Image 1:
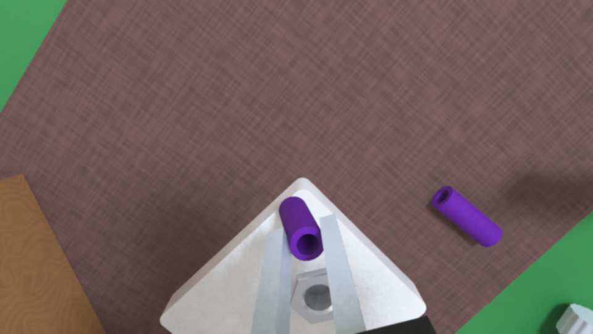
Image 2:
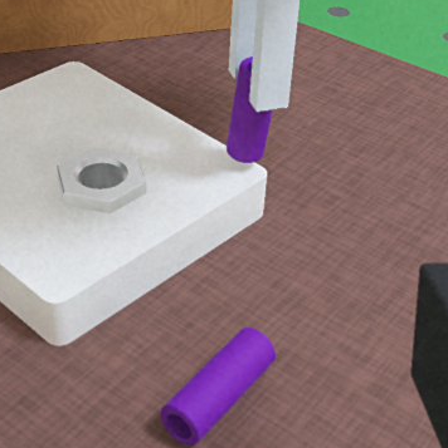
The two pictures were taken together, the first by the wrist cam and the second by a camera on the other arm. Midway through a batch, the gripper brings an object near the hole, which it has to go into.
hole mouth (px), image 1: [319, 299]
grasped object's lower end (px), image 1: [293, 210]
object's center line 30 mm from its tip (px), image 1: [306, 241]
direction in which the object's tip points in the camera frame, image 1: [-0.16, -0.21, 0.96]
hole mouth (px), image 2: [101, 172]
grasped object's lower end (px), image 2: [245, 149]
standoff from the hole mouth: 1.1 mm
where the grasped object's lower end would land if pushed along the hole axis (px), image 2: [244, 152]
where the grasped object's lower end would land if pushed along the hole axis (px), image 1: [293, 209]

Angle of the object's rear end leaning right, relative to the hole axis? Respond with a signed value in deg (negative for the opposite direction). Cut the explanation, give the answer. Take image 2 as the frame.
+3.5

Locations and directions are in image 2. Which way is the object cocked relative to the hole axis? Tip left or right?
left

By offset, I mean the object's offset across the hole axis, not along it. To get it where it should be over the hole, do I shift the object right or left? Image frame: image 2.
left

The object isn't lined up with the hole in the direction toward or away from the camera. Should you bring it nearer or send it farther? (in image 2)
Nearer

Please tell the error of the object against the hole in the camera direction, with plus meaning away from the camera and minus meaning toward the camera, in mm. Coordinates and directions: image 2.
+11.9 mm

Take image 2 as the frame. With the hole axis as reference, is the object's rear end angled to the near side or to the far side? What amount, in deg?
near side, 8.9 degrees

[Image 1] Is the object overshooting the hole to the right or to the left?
left
